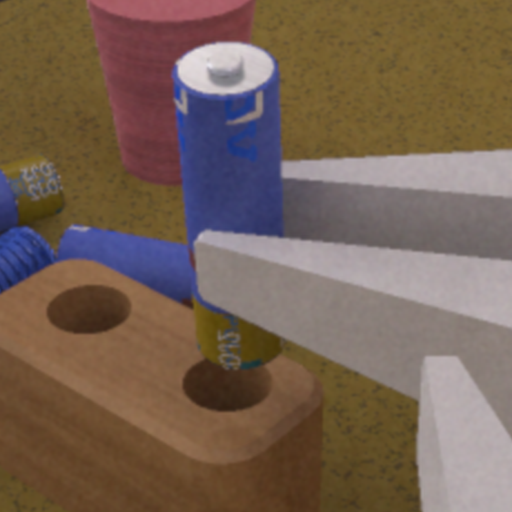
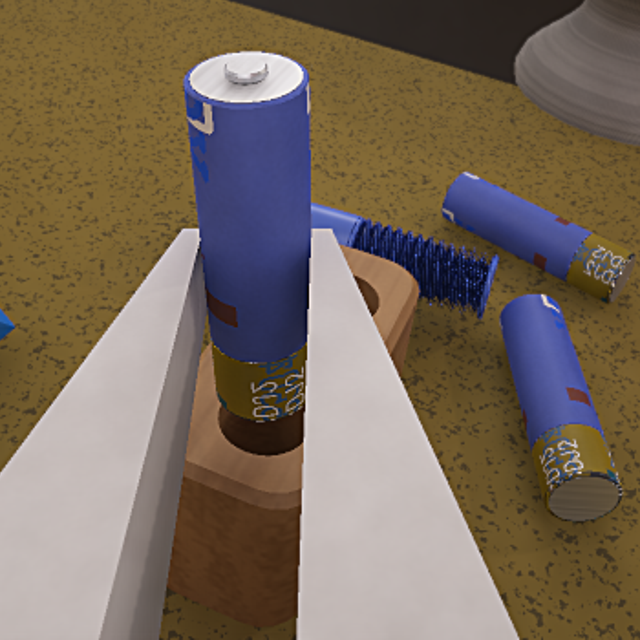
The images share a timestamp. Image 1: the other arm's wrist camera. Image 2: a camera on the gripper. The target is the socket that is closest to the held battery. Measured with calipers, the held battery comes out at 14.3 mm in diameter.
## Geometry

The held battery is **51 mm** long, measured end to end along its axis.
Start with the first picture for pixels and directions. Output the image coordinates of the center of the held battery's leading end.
(241, 340)

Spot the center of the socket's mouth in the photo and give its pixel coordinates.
(227, 382)

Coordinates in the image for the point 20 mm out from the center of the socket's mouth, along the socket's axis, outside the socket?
(225, 282)

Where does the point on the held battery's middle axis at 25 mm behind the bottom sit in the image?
(234, 215)

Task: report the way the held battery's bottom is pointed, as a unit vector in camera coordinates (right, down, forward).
[0.02, 0.75, 0.67]

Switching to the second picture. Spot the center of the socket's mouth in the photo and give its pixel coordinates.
(266, 417)

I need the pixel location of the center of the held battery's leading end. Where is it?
(265, 385)

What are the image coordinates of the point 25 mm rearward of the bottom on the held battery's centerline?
(256, 250)

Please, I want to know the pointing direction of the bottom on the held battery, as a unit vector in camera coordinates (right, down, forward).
[0.00, 0.83, 0.56]

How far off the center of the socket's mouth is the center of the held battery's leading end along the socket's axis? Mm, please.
9.8 mm

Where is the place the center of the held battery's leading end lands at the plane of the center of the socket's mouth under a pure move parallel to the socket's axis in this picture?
(260, 430)

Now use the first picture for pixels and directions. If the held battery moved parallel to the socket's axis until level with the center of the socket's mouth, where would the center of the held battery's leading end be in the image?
(242, 388)

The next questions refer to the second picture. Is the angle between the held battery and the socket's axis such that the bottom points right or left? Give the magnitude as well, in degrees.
6 degrees right

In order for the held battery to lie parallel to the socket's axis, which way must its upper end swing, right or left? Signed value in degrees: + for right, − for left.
6

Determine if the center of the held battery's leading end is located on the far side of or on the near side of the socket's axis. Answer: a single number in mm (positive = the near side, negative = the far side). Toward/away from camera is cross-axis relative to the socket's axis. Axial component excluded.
2.8

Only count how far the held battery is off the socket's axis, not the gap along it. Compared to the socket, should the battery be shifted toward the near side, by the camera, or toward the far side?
Toward the far side, 2.8 mm.

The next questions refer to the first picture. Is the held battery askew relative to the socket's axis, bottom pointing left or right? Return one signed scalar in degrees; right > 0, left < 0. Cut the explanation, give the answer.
2
